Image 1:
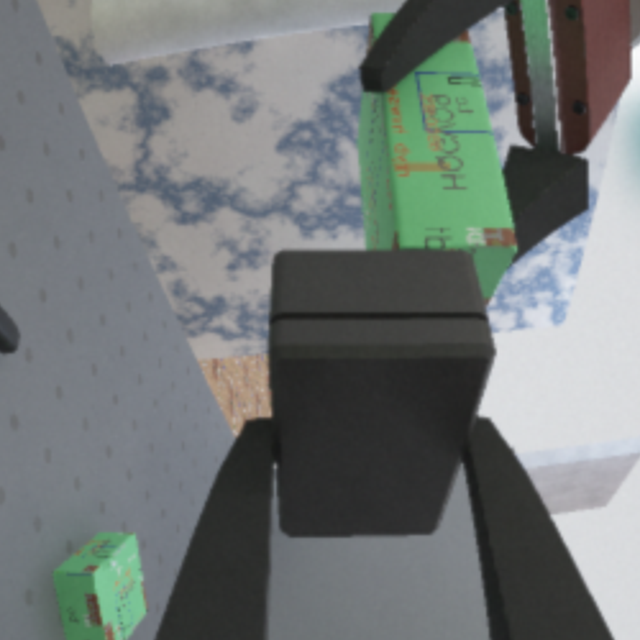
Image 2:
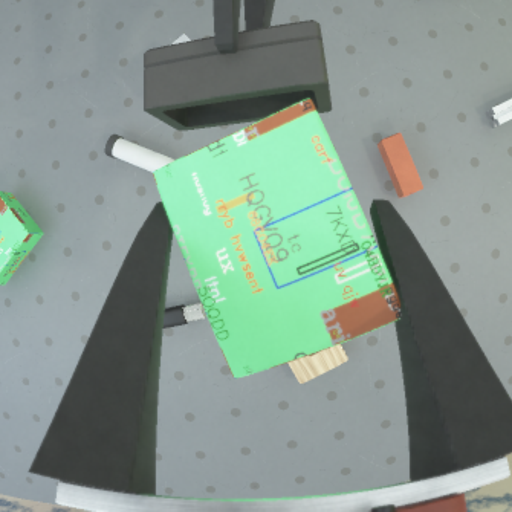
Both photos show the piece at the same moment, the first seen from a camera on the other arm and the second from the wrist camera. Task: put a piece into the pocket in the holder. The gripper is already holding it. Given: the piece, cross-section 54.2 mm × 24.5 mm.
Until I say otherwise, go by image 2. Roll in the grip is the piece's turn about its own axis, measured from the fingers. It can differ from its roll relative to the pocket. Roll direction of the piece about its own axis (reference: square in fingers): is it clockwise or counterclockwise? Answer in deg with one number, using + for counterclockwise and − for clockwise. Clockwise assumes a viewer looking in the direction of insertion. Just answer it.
+16

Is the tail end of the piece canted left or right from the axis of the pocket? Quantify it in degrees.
18 degrees right

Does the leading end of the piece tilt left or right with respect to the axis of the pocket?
Left

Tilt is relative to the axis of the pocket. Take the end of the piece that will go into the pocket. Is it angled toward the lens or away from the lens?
Away from the lens

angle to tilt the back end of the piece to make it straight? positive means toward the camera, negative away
-3°

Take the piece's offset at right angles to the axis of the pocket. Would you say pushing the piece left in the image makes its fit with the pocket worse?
Yes

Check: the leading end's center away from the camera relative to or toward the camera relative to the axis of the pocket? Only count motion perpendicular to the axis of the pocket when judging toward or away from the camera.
Toward

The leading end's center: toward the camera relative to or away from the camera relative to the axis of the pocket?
Toward
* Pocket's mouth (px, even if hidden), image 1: x=364, y=367
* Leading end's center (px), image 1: x=436, y=308
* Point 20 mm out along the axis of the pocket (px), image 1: x=359, y=300
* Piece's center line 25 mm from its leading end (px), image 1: x=425, y=215
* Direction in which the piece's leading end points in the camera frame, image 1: [0.02, 0.90, -0.44]
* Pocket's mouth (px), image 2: x=242, y=110
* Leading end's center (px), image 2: x=237, y=142
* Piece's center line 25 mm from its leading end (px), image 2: x=266, y=213
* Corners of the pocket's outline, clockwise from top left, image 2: x=160, y=111, x=313, y=89, x=318, y=109, x=186, y=127
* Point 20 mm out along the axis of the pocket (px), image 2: x=246, y=162
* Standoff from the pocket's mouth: 16 mm
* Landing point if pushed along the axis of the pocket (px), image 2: x=234, y=95
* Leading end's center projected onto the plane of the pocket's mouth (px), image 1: x=445, y=362
